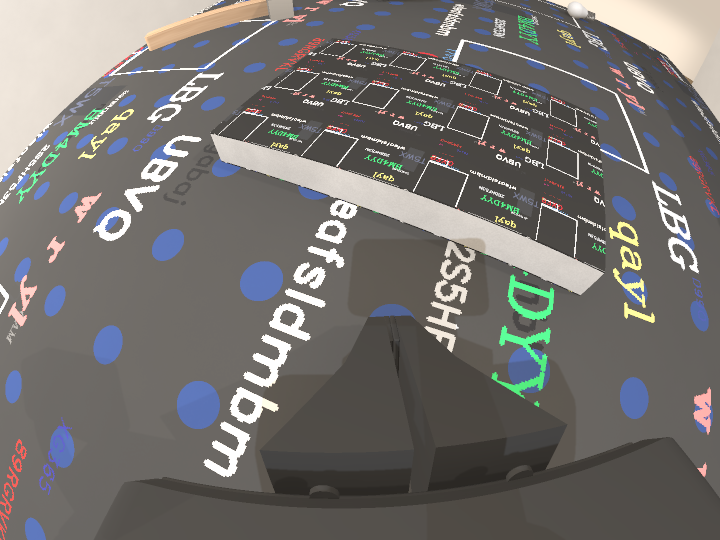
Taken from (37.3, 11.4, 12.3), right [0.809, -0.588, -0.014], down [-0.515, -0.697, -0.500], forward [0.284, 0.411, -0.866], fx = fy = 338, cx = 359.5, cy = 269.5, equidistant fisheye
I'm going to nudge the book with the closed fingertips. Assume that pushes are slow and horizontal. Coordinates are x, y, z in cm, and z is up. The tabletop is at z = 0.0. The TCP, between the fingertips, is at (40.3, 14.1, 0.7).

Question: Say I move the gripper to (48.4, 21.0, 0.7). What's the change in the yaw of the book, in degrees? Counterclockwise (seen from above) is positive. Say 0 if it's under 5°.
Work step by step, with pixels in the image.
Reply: The push goes from (389, 335) to (425, 147).
In the image, it goes mostly up.
The center of mass is at (430, 121). Projected to the push's height, it's at (429, 127).
The push's line passes through the center of mass.
Pushing up, through the center of mass, slides it with almost no turn.
Answer: 0
